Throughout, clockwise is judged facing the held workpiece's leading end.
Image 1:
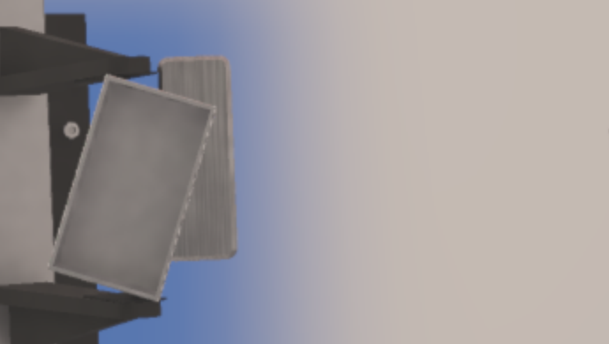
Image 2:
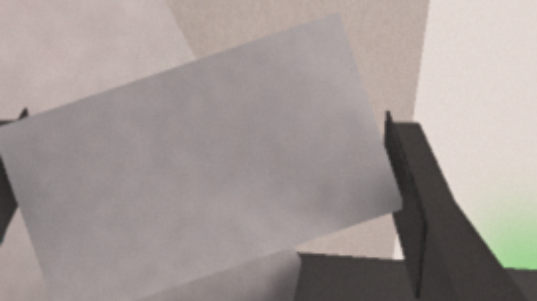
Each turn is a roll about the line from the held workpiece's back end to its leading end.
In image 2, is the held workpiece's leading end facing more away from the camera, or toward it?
away
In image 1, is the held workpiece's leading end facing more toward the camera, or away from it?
toward
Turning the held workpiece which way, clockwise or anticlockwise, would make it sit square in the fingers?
anticlockwise
